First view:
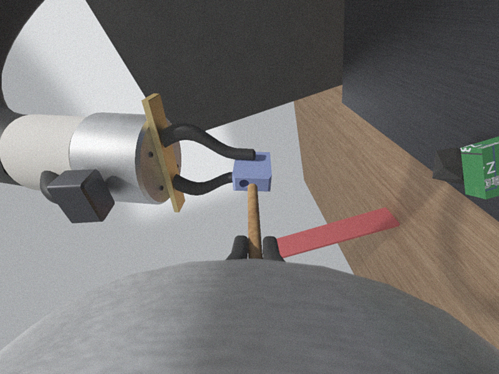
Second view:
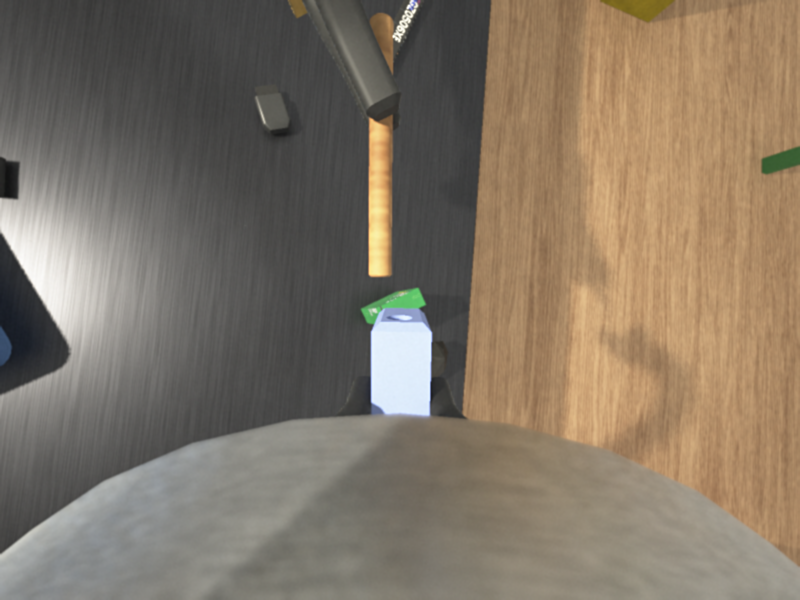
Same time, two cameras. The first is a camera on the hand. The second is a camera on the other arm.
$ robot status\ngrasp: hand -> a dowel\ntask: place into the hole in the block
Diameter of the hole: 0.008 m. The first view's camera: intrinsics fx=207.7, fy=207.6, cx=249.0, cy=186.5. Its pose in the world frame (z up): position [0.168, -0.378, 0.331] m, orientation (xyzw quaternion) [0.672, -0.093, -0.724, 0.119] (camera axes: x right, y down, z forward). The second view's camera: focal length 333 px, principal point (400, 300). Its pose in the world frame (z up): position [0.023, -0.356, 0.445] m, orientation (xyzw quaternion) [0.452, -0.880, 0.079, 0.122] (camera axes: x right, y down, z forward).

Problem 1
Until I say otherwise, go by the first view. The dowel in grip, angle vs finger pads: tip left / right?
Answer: Left

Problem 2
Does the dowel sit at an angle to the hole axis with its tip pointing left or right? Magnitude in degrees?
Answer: 3 degrees left

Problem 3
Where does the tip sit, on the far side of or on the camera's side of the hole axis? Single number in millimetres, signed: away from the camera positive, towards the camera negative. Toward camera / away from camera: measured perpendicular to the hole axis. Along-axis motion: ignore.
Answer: -6.7

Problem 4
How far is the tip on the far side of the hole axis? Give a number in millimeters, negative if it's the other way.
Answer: -6.7
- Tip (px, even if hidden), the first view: (252, 187)
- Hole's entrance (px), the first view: (244, 183)
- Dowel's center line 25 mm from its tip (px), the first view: (253, 211)
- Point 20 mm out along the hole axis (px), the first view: (242, 200)
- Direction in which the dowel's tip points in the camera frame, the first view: [-0.01, -0.61, 0.79]
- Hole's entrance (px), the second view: (399, 317)
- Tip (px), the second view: (380, 276)
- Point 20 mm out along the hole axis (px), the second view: (400, 251)
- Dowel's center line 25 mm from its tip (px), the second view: (380, 197)
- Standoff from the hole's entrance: 12.2 mm
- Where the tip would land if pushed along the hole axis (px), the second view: (379, 313)
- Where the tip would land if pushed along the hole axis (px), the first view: (252, 177)

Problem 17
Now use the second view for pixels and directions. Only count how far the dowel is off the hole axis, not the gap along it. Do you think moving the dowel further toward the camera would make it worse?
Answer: No

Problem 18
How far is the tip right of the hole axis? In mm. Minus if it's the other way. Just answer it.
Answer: -6.1
